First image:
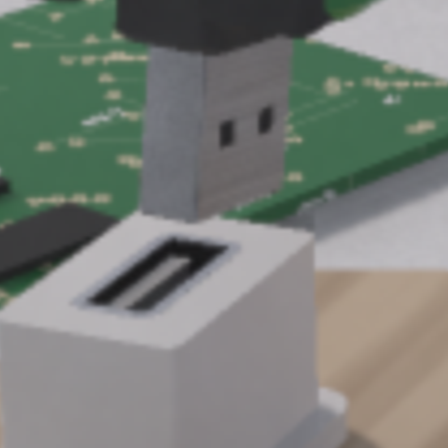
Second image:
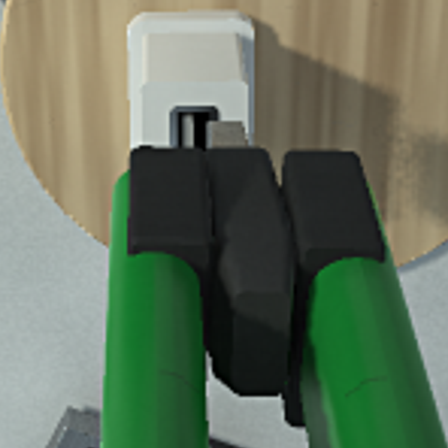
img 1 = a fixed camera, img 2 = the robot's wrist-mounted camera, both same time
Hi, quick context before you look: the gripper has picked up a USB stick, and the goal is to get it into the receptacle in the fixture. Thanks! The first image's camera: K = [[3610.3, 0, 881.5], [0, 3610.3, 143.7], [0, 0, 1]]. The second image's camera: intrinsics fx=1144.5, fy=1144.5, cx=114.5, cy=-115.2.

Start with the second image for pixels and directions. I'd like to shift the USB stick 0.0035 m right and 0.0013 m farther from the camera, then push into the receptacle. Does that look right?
Not yet. That move goes the wrong way. Swing the USB stick's rear end 2.5° left and 8.8° farther from the camera, pivoting on its leading end. Twist it 2.4° counterclockwise, as seen from its rear end. Shift the USB stick 0.0035 m left and 0.0013 m farther from the camera. Then slide it straight in.
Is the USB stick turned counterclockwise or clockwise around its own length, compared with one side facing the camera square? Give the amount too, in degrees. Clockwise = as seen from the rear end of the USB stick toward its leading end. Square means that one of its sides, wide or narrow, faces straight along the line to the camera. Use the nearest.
12.6° clockwise
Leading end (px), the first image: (211, 202)
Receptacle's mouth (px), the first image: (158, 274)
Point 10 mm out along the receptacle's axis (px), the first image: (151, 138)
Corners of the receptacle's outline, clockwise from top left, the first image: (81, 303), (169, 237), (231, 247), (146, 314)
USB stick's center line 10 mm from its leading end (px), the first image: (221, 58)
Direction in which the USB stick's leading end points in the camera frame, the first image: [-0.11, 0.97, 0.23]
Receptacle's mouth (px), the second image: (195, 151)
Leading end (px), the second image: (223, 164)
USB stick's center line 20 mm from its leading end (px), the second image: (240, 247)
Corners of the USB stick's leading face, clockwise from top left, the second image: (207, 120), (243, 120), (239, 208), (204, 207)
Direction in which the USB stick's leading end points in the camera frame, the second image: [0.00, -0.22, 0.98]
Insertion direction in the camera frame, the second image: [0.03, -0.37, 0.93]
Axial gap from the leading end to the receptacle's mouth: 0.0052 m
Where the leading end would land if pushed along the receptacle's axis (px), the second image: (221, 140)
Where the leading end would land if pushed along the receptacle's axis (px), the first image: (214, 273)
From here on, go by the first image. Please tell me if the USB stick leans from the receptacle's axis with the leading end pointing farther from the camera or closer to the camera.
Closer
